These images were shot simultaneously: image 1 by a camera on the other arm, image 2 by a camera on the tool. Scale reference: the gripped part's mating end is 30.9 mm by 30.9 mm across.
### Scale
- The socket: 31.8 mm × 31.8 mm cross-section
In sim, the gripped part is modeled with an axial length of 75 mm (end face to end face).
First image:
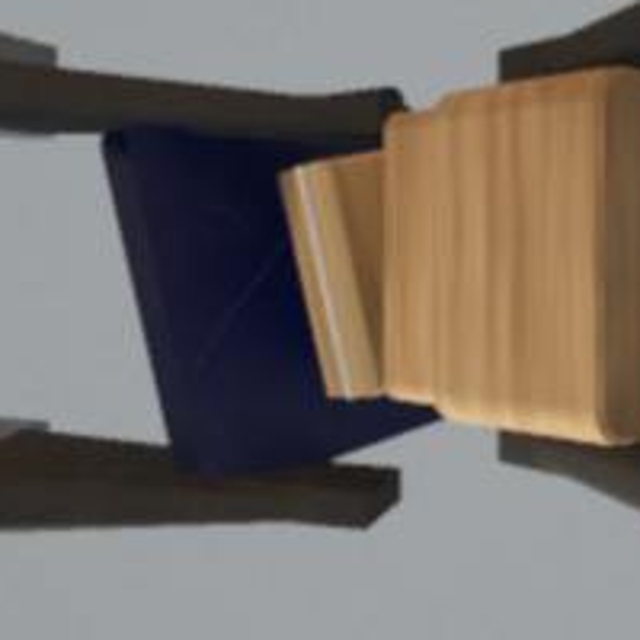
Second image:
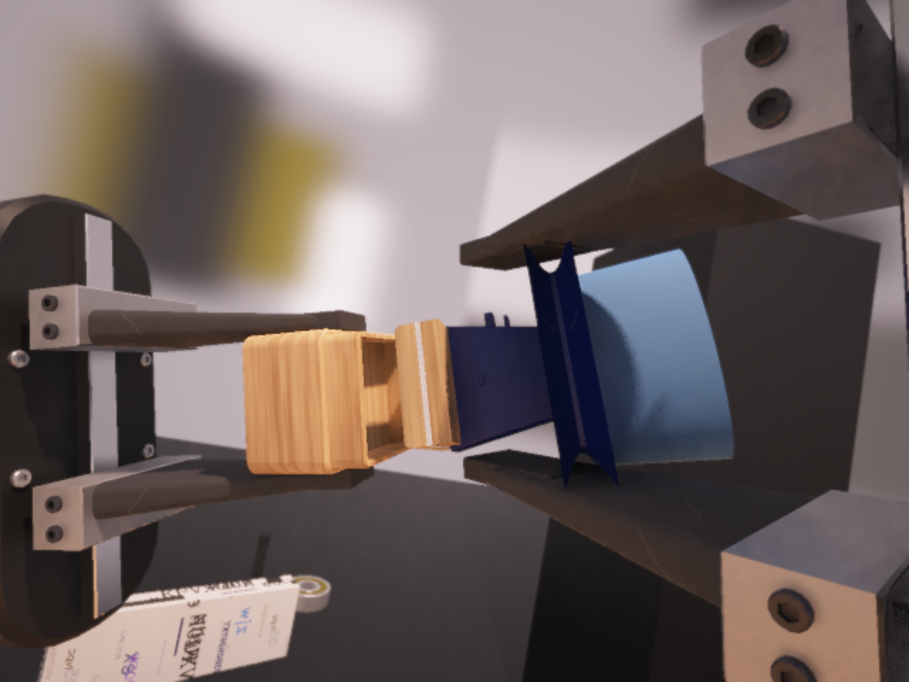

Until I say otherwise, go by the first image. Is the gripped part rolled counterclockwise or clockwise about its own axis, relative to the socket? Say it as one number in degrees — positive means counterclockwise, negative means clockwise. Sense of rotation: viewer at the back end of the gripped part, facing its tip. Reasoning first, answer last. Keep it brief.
Across its tip, its midline runs from (422, 149) to (468, 361)
Matched to the socket, that would run from (438, 148) to (452, 364)
So it's rolled about 11° clockwise
Final answer: -11

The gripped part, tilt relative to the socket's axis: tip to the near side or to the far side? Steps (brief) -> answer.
Tip at (445, 255)
50 mm back along its center line: (273, 284)
If it were straight, that would be at (243, 255)
The difference has a component of 27.9 px to the far side
At about 5.07 px/mm, that's 27.9 / 5.07 = 5.5 mm
Its back end leans asin(5.5 / 50) = 6° that way, so its tip points to the near side
Final answer: near side

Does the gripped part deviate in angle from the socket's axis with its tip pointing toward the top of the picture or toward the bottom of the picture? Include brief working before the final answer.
Tip at (445, 255)
50 mm back along its center line: (273, 284)
If it were straight, that would be at (243, 255)
The difference has a component of 29.2 px toward the bottom of the picture
At about 5.93 px/mm, that's 29.2 / 5.93 = 4.9 mm
Its back end leans asin(4.9 / 50) = 6° that way, so its tip points toward the top of the picture
Final answer: up

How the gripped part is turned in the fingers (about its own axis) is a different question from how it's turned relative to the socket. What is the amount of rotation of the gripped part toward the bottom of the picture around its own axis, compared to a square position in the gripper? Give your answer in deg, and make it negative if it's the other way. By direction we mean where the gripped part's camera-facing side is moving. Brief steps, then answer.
Across its tip, its midline runs from (422, 149) to (468, 361)
Square in the fingers, that would run from (439, 148) to (451, 364)
So it's rolled about 12° toward the bottom of the picture
Final answer: 12
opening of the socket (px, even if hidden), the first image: (485, 255)
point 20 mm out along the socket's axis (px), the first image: (387, 255)
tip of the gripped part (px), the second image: (416, 393)
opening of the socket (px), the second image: (391, 395)
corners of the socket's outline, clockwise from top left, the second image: (361, 336), (410, 340), (416, 442), (367, 463)
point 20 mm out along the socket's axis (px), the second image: (458, 391)
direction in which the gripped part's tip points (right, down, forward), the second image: [-0.97, 0.17, 0.19]
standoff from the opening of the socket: 7.8 mm
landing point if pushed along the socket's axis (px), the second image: (391, 395)
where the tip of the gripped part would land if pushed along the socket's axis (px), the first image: (485, 255)
